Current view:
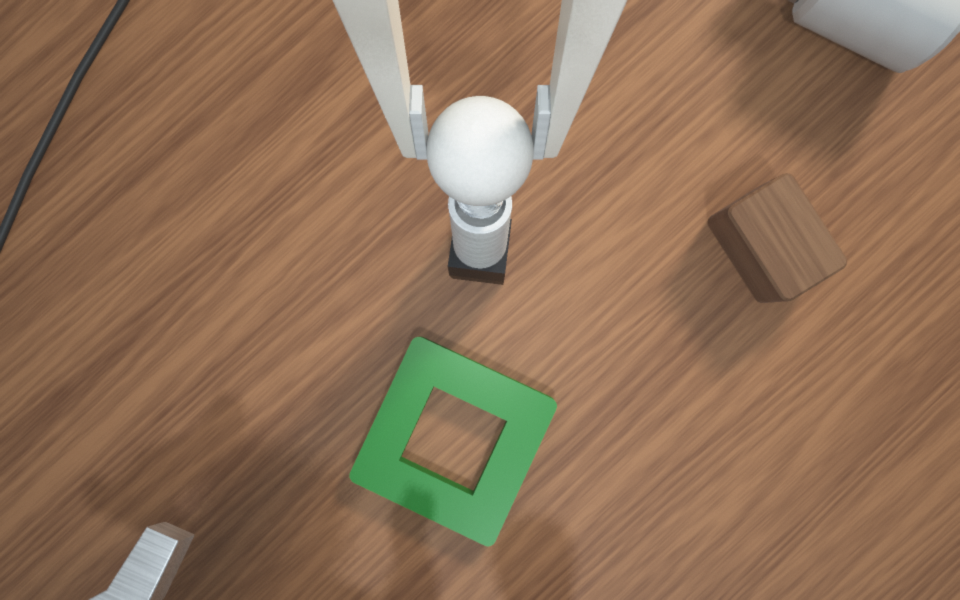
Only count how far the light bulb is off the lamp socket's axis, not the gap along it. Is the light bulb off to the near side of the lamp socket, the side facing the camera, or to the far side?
far

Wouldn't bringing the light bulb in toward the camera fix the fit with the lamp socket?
Yes
